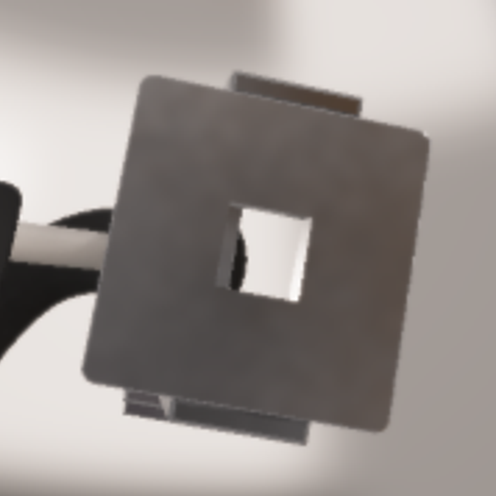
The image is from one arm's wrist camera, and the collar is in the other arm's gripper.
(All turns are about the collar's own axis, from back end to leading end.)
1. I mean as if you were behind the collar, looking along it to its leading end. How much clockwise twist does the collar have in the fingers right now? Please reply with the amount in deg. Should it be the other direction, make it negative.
0

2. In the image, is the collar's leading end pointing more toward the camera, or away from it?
Toward
